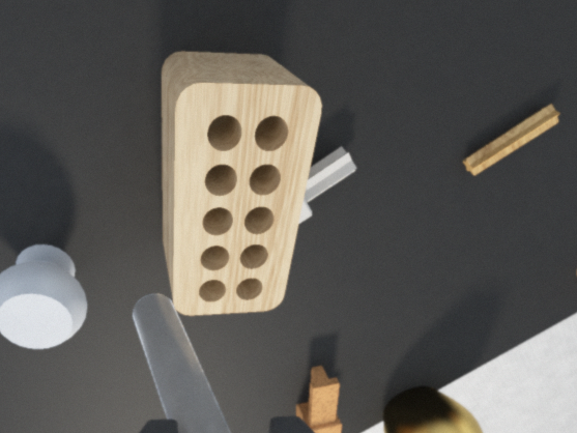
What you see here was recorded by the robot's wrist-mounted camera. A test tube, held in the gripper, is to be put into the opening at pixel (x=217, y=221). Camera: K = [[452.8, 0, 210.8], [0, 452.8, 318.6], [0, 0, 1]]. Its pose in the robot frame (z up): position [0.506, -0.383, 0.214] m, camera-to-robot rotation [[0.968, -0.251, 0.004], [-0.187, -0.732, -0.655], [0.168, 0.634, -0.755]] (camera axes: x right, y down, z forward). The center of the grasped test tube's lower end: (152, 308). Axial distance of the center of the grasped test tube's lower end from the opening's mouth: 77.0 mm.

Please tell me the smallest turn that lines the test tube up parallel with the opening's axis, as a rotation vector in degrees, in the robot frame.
[-4, -9, 0]
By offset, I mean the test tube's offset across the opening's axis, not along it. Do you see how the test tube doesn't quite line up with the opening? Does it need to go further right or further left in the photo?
It needs to go further right.
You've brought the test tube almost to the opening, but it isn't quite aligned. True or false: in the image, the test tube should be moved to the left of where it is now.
False
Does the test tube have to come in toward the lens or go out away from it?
out
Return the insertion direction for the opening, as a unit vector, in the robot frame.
[0.00, 0.00, -1.00]
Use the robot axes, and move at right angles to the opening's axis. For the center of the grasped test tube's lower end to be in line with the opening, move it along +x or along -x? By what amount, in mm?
+x, 25.0 mm
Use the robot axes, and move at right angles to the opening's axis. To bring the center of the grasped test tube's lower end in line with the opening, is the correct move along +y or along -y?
-y
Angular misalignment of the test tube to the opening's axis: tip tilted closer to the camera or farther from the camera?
closer
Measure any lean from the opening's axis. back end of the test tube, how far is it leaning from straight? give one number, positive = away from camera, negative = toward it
+4°
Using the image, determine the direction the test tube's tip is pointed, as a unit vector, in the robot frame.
[-0.16, 0.07, -0.98]
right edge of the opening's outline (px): (232, 217)
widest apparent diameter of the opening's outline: 31 px
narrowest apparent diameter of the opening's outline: 27 px
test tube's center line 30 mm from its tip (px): (191, 409)
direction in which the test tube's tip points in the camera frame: [-0.33, -0.63, 0.70]
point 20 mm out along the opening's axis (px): (227, 247)
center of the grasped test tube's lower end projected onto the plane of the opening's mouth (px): (137, 176)
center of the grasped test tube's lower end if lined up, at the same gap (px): (269, 357)
